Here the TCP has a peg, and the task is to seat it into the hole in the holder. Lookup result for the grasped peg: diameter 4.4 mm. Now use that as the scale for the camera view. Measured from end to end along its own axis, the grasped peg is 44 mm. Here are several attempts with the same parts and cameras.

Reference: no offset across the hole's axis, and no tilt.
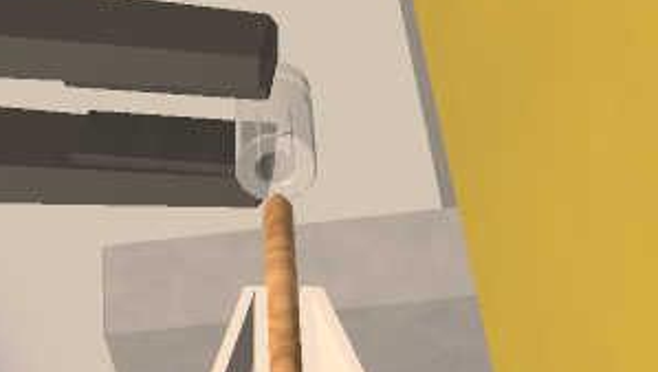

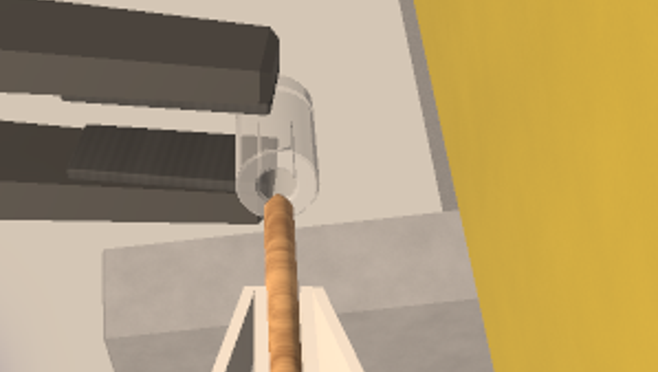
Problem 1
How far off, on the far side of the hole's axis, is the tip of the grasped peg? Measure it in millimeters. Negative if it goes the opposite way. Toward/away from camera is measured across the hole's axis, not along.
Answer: +0.5

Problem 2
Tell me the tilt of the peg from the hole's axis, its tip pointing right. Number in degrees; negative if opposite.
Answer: 0

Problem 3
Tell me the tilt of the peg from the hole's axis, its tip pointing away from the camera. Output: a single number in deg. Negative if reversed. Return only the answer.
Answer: 0
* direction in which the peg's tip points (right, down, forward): [0.01, -0.55, 0.84]

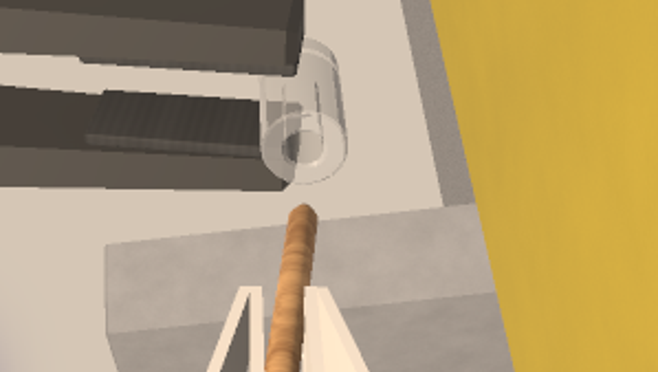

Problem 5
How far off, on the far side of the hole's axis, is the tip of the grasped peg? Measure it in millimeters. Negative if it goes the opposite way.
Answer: +10.4

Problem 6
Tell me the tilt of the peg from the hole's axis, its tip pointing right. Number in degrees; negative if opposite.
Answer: +6

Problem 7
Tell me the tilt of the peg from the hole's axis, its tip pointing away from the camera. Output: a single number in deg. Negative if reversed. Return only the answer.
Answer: +4
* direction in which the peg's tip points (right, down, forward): [0.13, -0.49, 0.86]

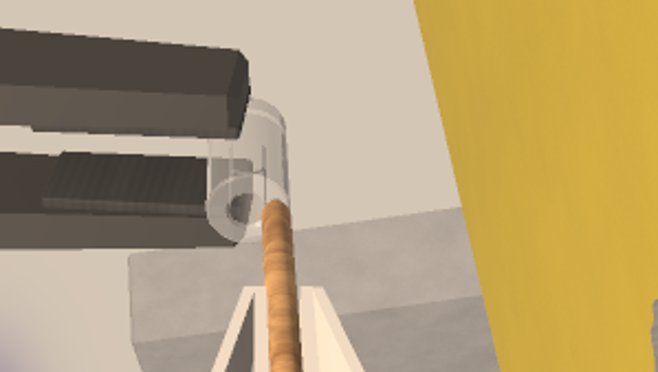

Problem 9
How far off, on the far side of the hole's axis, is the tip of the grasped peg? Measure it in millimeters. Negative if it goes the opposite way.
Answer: -1.1

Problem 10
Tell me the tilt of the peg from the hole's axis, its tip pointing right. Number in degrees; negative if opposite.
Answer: -1

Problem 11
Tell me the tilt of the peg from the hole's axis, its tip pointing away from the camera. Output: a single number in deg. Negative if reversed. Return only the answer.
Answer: +2
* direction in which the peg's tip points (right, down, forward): [0.00, -0.52, 0.86]

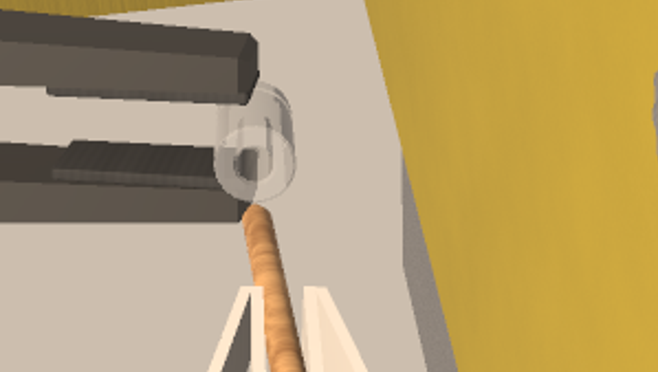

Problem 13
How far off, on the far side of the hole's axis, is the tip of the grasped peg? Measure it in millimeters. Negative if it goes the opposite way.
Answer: +3.9

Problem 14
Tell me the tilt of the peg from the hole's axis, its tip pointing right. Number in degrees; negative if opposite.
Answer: -6

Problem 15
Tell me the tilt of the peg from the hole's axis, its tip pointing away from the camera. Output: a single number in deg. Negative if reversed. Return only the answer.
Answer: -8
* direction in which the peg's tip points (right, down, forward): [-0.08, -0.49, 0.87]

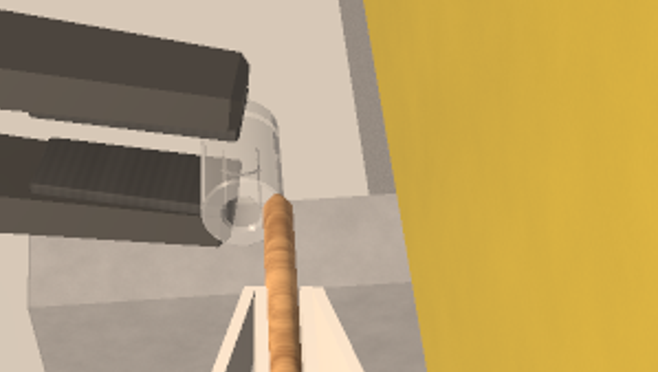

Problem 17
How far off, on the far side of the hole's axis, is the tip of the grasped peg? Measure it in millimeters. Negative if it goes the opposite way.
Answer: -3.6

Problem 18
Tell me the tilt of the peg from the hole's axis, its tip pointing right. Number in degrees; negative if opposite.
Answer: +1

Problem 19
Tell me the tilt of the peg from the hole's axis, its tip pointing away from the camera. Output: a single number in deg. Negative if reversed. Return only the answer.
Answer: +1
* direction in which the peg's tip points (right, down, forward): [0.01, -0.55, 0.83]

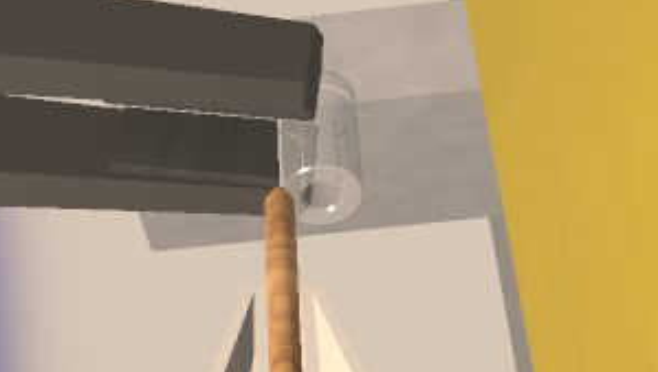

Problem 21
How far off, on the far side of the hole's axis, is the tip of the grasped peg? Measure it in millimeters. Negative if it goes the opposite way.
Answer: -3.3

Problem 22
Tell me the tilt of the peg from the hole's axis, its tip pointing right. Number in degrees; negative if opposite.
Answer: 0

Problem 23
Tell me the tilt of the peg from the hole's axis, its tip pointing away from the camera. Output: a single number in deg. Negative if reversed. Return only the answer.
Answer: +7
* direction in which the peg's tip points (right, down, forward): [0.02, -0.59, 0.81]

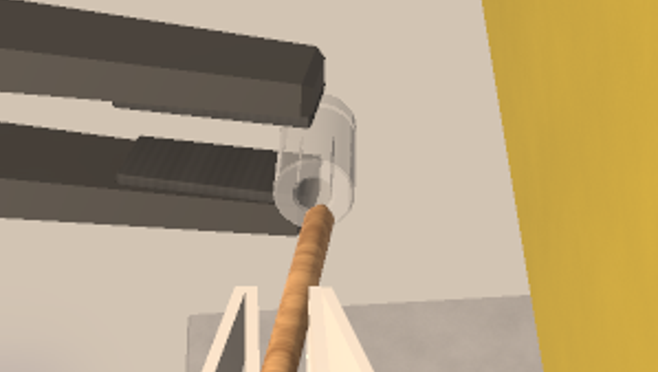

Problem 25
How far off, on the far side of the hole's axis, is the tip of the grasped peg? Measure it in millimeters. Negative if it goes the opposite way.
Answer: -2.9

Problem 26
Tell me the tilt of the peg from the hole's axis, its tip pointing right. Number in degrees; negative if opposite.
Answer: +6

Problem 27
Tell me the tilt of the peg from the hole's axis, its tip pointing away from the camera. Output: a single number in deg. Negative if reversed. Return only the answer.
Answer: 0
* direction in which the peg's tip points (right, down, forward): [0.20, -0.49, 0.85]
